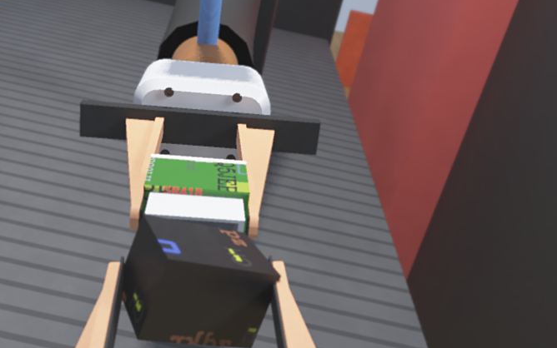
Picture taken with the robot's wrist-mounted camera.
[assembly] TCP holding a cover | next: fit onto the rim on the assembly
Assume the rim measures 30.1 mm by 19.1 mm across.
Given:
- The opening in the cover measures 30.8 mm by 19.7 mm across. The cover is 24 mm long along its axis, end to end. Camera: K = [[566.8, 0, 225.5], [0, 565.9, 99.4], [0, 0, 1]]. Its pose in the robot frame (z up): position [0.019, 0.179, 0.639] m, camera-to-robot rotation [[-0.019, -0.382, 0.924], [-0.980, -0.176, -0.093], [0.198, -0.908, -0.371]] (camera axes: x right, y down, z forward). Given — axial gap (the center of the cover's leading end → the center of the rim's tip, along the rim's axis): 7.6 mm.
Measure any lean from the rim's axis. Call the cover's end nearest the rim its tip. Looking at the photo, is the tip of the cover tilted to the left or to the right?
To the left.
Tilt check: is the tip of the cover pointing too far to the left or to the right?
left
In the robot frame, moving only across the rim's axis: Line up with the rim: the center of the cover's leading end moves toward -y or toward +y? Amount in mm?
2.8 mm -y
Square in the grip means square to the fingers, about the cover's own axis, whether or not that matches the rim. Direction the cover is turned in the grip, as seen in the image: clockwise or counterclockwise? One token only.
clockwise
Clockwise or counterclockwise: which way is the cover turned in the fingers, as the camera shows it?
clockwise
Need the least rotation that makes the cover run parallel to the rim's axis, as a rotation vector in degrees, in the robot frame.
[-2, -3, -21]
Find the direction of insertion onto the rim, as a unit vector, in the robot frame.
[0.99, -0.02, -0.11]
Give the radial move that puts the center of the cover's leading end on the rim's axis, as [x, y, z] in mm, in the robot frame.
[0.0, -2.8, 0.1]
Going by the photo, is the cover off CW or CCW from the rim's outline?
It's off 17° CW.
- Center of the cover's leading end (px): [182, 257]
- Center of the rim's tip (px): [192, 244]
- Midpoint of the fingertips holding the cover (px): [196, 268]
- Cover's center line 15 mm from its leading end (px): [199, 286]
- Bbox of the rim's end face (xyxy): [141, 213, 244, 275]
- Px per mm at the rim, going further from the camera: 2.9
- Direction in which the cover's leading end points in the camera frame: [-0.38, -0.27, 0.88]
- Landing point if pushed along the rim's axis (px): [183, 243]
